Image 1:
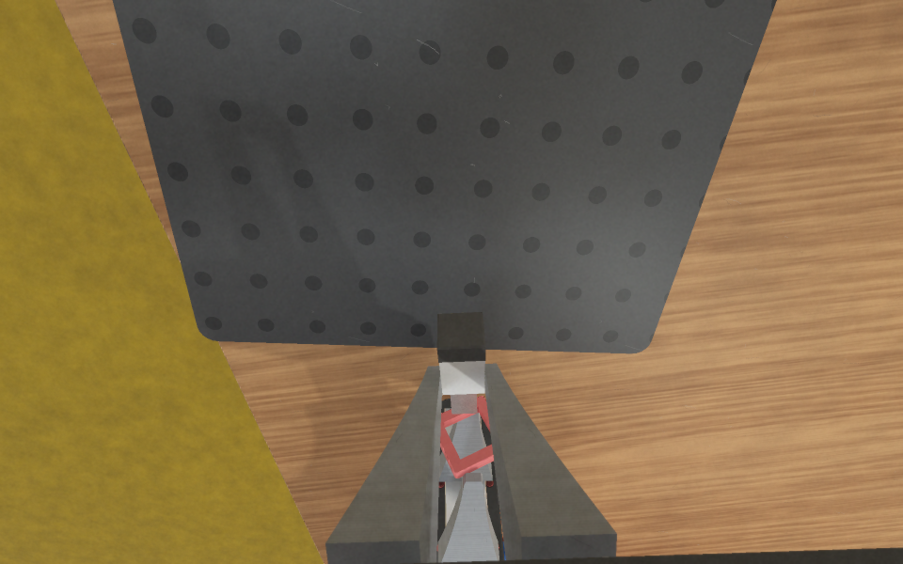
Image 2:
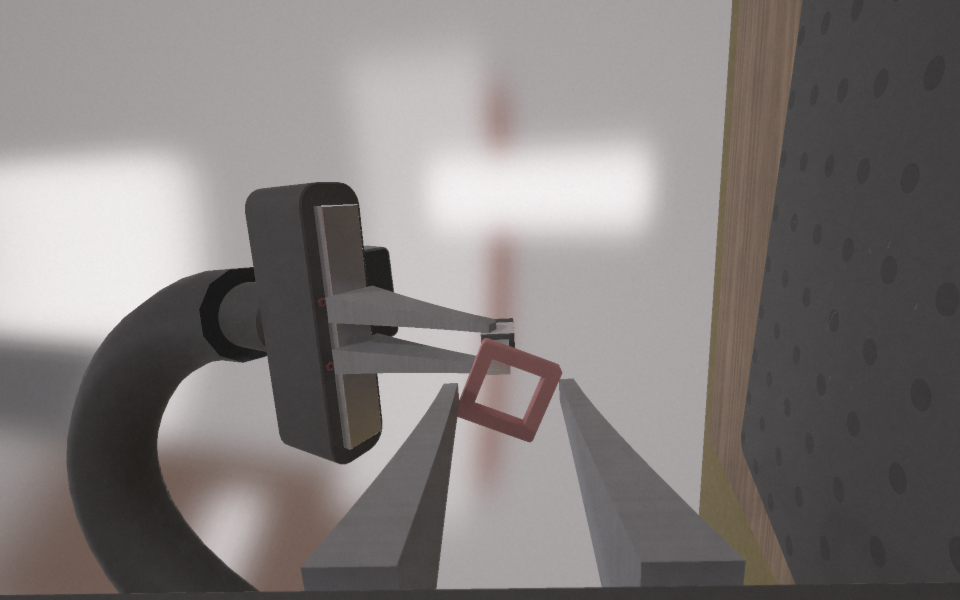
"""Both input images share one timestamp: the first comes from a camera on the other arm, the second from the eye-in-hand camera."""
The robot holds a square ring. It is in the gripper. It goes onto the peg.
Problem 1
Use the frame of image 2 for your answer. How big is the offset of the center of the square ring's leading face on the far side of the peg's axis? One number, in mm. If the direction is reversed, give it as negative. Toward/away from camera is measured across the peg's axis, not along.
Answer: -2.1

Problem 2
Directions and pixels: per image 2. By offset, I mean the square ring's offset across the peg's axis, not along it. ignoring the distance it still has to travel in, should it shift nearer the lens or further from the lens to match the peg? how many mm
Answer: further from the lens, 2.1 mm

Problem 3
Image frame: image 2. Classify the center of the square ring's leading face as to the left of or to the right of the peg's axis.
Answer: right

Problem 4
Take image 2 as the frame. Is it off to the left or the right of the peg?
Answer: right

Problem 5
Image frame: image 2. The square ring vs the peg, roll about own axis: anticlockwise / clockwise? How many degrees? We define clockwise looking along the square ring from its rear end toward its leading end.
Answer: 24° clockwise

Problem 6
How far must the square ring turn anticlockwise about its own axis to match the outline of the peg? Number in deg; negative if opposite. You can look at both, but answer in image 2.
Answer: 24

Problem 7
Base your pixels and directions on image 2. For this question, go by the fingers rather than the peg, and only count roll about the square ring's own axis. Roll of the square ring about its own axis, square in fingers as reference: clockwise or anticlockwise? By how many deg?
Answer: 24° clockwise
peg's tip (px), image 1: (464, 402)
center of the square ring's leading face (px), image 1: (470, 431)
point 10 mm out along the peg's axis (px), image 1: (464, 416)
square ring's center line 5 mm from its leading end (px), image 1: (470, 437)
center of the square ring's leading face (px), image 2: (507, 386)
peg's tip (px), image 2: (498, 363)
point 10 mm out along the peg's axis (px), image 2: (498, 372)
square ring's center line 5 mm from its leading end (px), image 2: (508, 393)
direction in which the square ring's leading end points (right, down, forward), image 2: [0.02, -0.20, 0.98]
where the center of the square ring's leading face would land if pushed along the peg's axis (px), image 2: (506, 358)
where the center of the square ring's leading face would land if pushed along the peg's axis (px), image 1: (468, 394)

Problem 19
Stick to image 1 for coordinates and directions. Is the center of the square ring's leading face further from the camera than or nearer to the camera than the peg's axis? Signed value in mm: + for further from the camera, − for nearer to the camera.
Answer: 3.3
